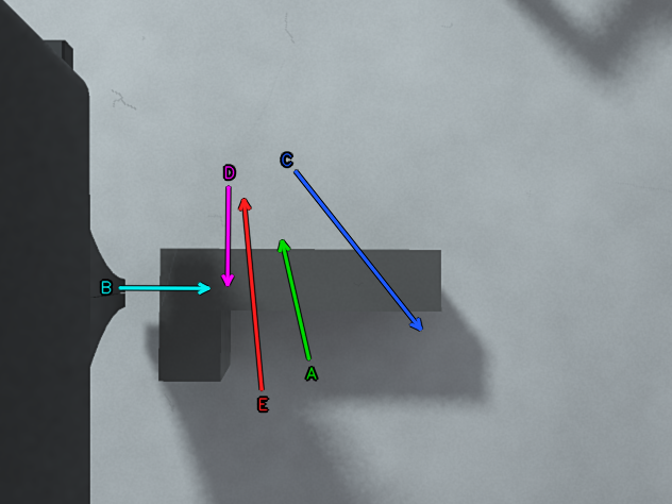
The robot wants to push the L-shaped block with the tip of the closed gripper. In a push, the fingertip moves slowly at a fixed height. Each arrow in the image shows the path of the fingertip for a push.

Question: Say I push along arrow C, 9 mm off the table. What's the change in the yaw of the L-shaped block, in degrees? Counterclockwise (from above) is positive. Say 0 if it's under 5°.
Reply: -28

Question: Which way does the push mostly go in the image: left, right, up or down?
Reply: down

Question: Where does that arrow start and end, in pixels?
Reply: From [295, 171] to [420, 328]
